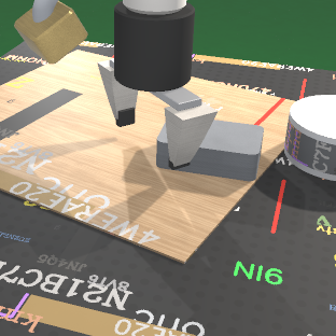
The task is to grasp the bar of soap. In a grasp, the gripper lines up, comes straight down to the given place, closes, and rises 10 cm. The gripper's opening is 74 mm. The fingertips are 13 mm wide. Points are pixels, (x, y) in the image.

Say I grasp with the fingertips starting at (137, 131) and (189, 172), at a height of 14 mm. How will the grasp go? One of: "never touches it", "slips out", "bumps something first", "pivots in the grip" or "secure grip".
slips out
